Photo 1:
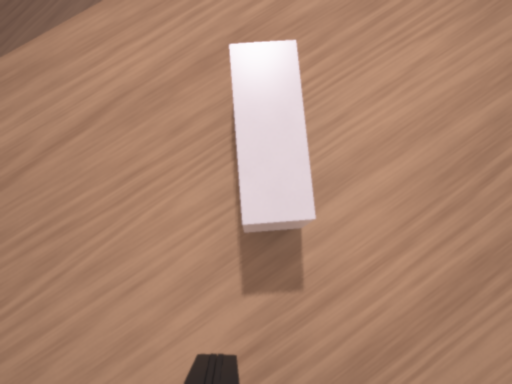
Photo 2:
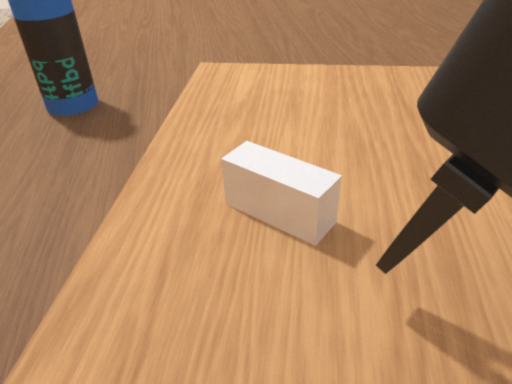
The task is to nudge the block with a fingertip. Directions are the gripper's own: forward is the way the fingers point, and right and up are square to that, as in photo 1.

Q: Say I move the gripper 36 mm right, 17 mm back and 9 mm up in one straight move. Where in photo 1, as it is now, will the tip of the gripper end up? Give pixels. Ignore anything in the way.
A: (340, 372)

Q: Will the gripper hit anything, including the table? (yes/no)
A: no
